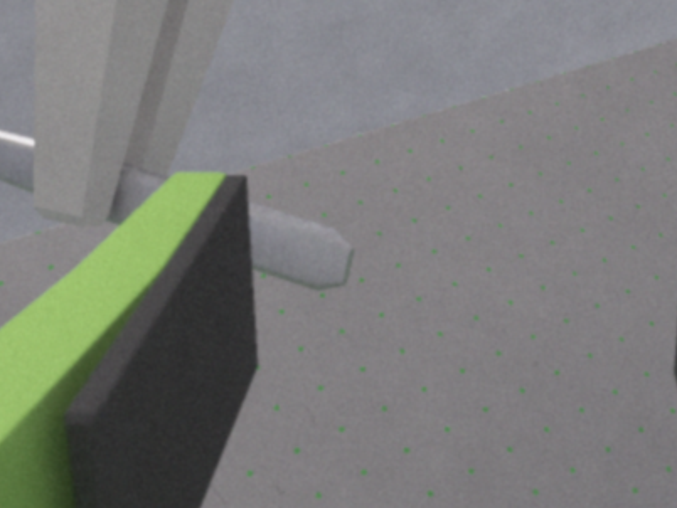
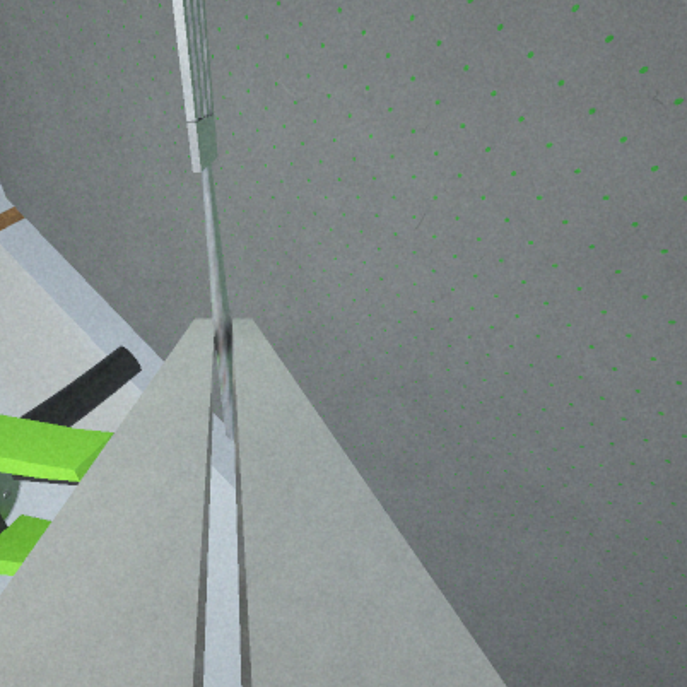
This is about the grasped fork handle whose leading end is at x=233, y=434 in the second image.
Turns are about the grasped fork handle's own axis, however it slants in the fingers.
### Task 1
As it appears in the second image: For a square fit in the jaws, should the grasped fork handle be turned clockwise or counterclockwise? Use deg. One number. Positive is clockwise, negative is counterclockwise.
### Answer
-11
